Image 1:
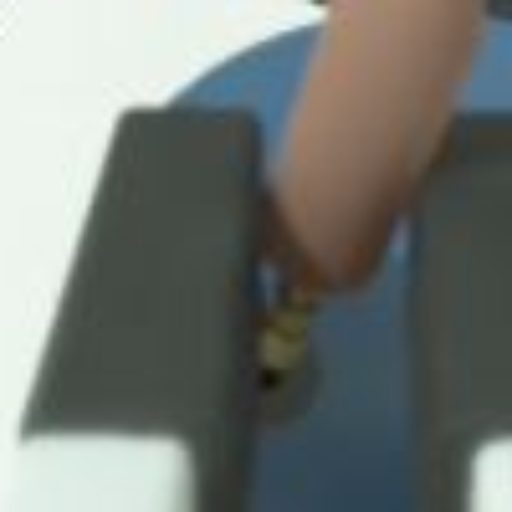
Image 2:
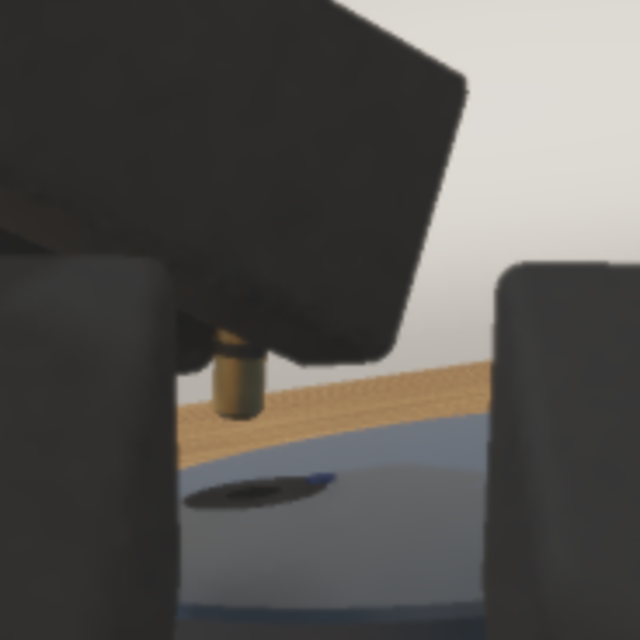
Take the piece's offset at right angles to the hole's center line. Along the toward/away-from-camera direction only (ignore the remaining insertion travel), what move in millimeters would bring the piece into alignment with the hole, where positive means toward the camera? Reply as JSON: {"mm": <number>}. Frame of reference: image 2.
{"mm": -1}
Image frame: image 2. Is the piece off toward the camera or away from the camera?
toward the camera
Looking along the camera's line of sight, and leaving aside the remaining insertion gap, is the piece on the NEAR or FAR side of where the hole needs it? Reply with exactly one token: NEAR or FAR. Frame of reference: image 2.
NEAR
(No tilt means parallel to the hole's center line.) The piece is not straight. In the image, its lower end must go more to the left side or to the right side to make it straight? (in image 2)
right
